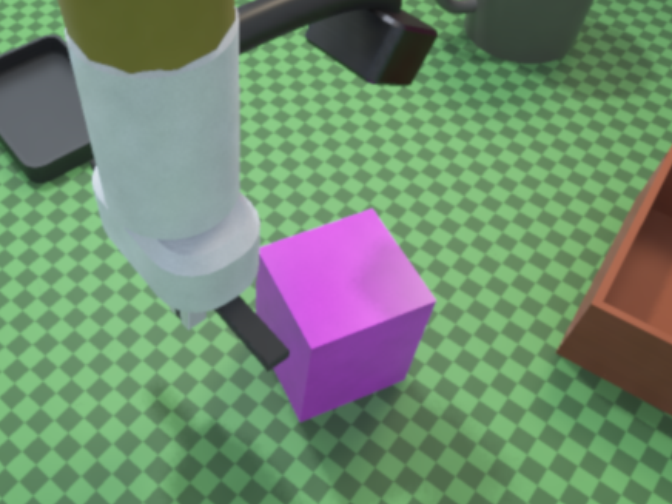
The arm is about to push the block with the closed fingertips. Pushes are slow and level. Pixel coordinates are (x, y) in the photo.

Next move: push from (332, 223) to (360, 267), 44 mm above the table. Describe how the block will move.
It slides, and turns clockwise by about 25° (seen from above).
